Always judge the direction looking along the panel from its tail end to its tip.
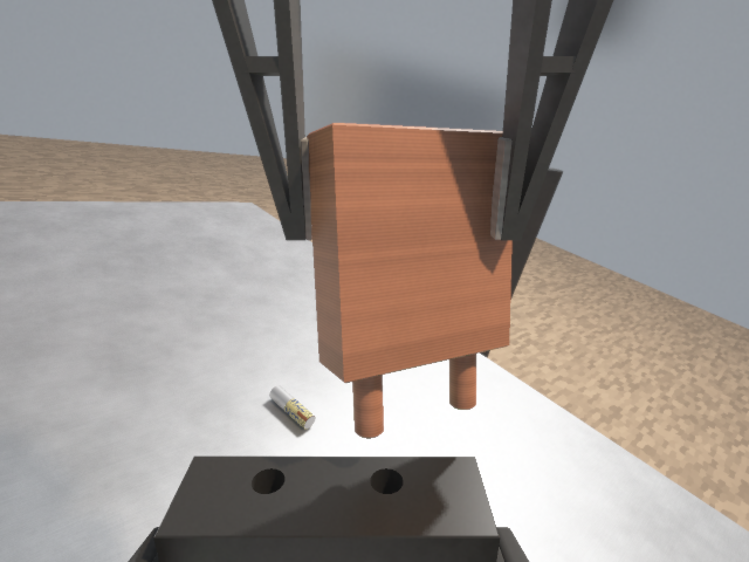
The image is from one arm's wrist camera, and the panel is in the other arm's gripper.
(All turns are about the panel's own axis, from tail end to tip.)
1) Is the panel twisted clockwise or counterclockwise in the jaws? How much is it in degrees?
27° counterclockwise
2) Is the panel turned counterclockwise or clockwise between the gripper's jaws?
counterclockwise
